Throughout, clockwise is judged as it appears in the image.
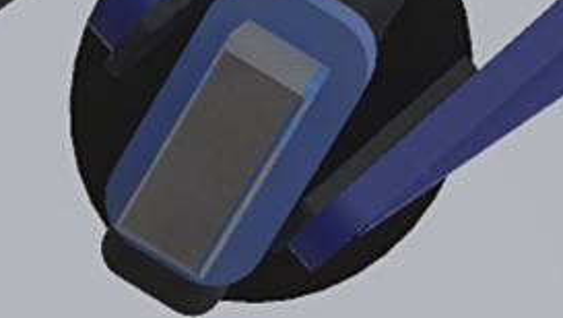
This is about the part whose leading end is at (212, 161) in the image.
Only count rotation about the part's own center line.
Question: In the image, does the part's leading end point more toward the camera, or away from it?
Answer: Toward

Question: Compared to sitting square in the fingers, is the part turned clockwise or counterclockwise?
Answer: Counterclockwise

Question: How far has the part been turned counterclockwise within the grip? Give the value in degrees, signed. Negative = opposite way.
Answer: 16
